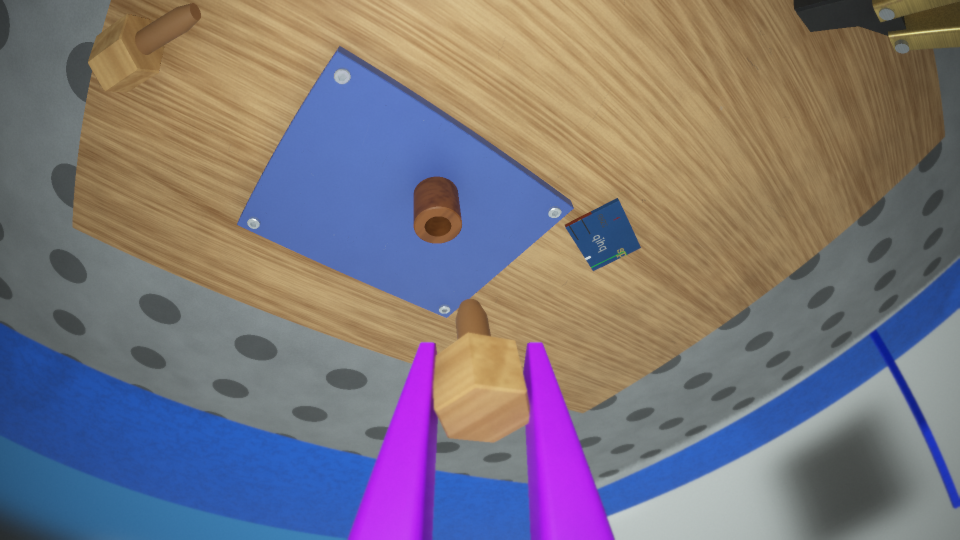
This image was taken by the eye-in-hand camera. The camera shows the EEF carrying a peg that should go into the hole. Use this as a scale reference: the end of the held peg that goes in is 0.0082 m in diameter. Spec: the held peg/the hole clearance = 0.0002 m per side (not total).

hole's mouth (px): (438, 226)
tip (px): (469, 306)
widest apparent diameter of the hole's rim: 27 px
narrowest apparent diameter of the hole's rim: 20 px
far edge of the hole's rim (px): (439, 236)
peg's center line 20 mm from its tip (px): (477, 363)
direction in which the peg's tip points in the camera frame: [-0.11, -0.58, 0.81]
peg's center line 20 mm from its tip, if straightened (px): (478, 372)

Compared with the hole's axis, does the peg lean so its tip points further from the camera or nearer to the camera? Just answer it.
further

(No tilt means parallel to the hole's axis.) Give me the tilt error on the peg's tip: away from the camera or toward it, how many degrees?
Away from the camera, 10°

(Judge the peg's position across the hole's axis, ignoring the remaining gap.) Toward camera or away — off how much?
2 mm toward the camera.

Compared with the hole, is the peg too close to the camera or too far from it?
Too close

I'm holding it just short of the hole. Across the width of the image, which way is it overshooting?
To the right.
